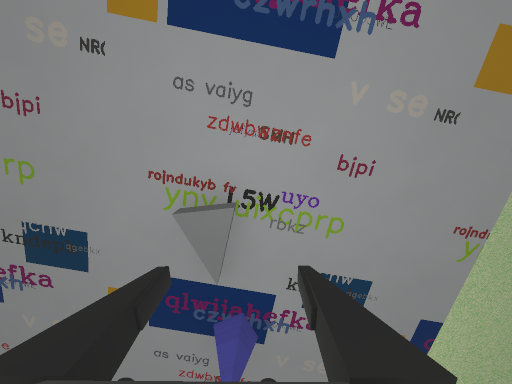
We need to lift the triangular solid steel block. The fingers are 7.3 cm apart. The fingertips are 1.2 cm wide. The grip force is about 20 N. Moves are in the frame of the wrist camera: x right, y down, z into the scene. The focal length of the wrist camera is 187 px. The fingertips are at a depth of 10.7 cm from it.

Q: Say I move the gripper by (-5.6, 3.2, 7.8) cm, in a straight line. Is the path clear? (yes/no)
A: no

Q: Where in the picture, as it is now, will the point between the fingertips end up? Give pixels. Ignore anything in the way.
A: (186, 271)

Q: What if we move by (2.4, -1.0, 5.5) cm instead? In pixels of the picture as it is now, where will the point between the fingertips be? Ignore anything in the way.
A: (269, 235)

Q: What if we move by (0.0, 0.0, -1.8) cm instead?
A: (229, 291)

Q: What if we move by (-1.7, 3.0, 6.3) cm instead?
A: (223, 277)

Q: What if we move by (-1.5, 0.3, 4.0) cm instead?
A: (220, 255)
